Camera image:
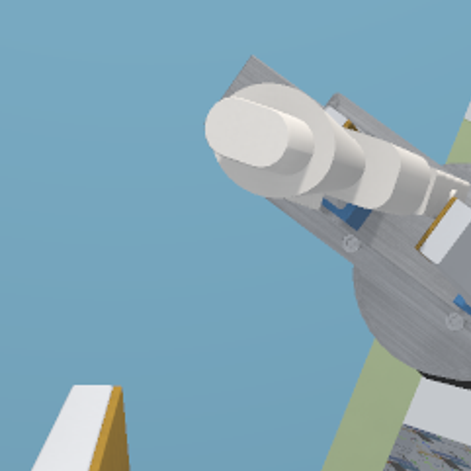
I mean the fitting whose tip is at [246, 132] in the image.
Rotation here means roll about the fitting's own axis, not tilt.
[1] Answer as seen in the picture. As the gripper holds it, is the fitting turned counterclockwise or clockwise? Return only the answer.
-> Counterclockwise
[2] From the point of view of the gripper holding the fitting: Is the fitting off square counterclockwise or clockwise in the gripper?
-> Clockwise
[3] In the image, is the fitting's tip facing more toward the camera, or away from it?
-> Toward
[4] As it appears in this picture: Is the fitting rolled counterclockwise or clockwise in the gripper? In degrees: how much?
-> Counterclockwise, 17°
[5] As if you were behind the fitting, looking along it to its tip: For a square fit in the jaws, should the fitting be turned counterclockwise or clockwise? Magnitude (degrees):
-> Counterclockwise, 17°
